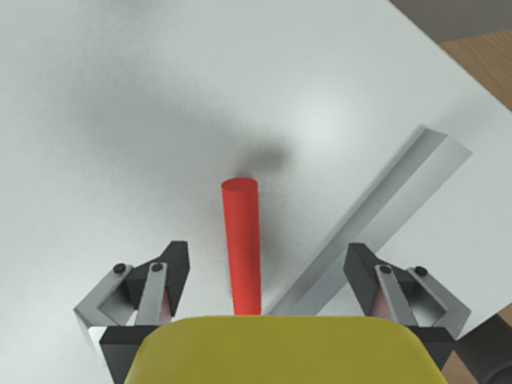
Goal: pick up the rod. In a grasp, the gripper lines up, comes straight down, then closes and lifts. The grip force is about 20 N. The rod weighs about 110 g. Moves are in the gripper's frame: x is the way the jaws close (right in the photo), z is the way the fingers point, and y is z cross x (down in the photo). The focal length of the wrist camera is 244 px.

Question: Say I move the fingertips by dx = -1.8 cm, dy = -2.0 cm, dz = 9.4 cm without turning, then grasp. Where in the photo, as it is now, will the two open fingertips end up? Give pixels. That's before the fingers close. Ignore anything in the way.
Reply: (191, 160) and (288, 162)

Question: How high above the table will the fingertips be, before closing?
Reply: 1.7 cm

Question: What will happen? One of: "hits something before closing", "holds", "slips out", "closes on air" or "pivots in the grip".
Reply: closes on air
